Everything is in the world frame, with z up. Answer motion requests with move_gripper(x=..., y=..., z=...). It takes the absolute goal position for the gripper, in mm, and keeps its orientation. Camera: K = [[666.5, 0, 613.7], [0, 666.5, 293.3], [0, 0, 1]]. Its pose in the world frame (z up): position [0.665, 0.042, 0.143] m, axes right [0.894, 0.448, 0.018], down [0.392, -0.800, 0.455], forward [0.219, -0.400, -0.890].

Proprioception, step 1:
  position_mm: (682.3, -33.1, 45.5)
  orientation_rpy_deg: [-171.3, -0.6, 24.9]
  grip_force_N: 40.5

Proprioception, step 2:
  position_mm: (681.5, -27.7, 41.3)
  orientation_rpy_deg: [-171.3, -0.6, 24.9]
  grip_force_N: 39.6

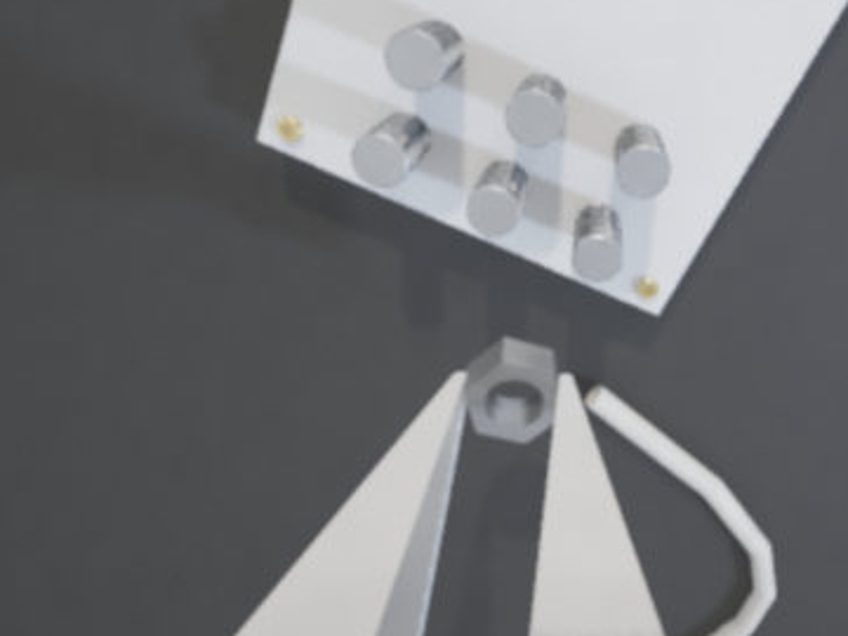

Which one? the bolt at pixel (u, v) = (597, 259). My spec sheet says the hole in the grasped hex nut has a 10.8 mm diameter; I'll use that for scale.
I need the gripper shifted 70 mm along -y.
move_gripper(x=681.5, y=-97.7, z=41.3)
